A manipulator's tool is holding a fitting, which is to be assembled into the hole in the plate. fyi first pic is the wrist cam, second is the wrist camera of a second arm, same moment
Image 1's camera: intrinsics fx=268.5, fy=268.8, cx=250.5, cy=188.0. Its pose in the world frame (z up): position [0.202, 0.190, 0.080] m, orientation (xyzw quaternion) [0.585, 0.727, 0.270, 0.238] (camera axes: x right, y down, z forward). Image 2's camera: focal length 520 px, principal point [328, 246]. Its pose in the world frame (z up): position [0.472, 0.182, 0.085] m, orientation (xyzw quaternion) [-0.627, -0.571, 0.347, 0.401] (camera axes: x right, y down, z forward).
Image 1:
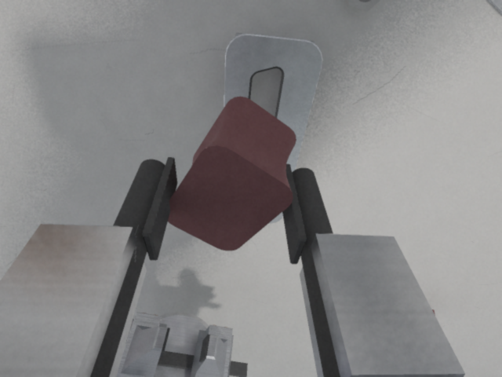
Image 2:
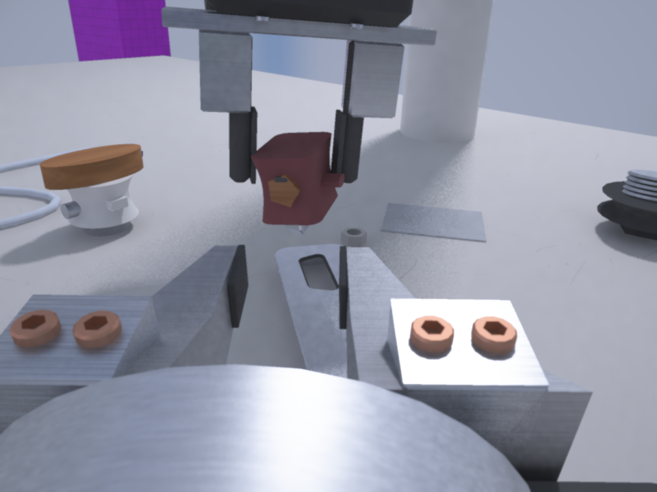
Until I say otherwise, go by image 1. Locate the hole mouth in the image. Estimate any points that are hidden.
[263, 108]
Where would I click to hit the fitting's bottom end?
[245, 138]
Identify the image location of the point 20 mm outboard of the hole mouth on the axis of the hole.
[263, 130]
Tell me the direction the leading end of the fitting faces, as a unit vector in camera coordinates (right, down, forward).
[0.16, -0.65, 0.74]
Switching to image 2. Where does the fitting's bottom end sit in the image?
[304, 226]
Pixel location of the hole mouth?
[317, 271]
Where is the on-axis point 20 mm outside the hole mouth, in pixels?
[317, 233]
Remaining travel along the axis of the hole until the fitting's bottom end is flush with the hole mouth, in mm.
24.8 mm
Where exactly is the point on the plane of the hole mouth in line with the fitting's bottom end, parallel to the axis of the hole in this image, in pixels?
[303, 274]
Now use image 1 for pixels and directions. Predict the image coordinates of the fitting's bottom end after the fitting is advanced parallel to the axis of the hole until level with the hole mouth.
[248, 109]
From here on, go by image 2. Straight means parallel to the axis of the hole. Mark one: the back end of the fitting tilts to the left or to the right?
left
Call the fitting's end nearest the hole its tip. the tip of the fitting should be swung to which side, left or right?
left
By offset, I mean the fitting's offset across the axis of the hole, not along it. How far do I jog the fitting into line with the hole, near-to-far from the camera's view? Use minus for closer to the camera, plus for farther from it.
+2.6 mm
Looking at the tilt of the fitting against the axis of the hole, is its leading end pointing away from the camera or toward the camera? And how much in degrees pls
1° away
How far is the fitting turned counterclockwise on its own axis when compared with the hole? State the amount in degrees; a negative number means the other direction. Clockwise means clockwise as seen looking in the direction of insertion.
-28
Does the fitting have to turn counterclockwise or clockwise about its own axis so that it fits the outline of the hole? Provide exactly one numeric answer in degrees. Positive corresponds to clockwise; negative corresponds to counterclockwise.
-28
